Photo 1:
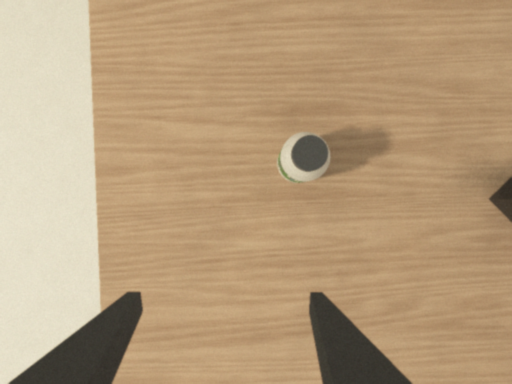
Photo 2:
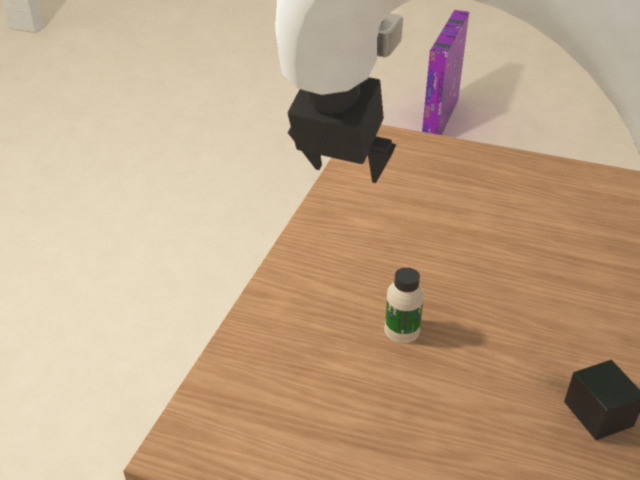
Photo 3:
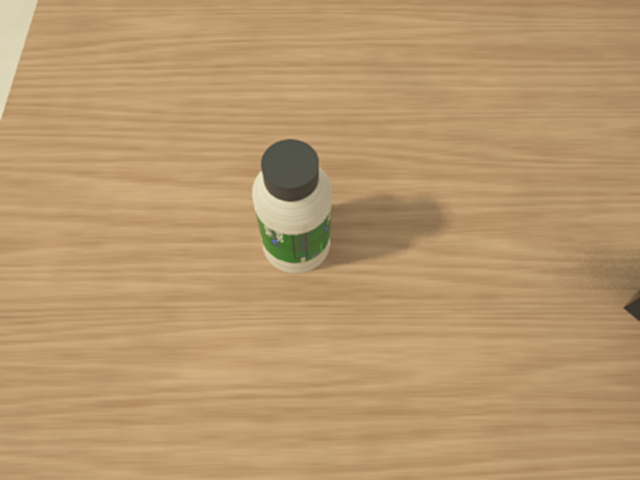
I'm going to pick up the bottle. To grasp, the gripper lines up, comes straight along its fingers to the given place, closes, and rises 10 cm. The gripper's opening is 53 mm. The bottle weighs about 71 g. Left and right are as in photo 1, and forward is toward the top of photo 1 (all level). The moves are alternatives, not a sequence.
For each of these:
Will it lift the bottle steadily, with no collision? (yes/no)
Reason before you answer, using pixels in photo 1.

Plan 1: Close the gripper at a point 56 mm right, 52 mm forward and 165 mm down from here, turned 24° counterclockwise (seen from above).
Open fingertips: (285, 184) and (347, 157)
Their height above the table: 84 mm
Way in: clear.
The fingers overlap it by 2 mm from their tips.
They meet a corner or a slope.
That's too steep for friction to hold.
Answer: no

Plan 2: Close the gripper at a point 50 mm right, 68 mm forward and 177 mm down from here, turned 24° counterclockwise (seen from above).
Open fingertips: (276, 164) and (336, 138)
Their height above the table: 72 mm
Way in: clear.
The fingers overlap it by 17 mm from their tips.
Width at the pads: 28 mm
Once gripped, the pads press on it head-on.
Weight: about 71 g
Center of mass: (302, 159)
The pads can hold that.
Answer: yes

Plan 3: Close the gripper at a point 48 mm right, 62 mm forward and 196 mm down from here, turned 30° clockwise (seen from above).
Open fingertips: (274, 146) and (326, 177)
Their height above the table: 53 mm
Way in: clear.
The fingers overlap it by 35 mm from their tips.
Width at the pads: 40 mm
Once gripped, the pads press on it about 5° from head-on.
Weight: about 71 g
Center of mass: (302, 159)
The pads can hold that.
Answer: yes
